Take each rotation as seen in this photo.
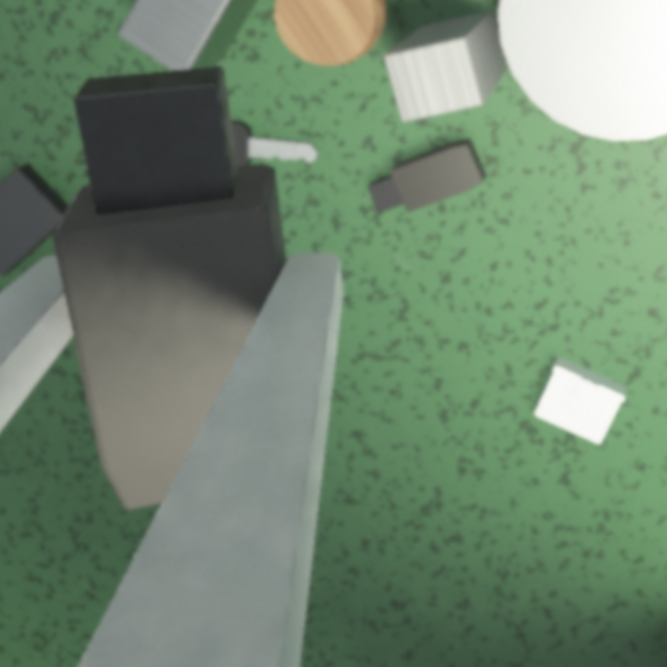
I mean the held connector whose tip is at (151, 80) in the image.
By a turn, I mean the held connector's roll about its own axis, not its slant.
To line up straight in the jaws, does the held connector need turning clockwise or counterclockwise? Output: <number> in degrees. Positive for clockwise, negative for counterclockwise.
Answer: +13
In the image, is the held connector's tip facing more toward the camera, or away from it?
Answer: Toward
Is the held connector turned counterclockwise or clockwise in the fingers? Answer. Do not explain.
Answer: Counterclockwise
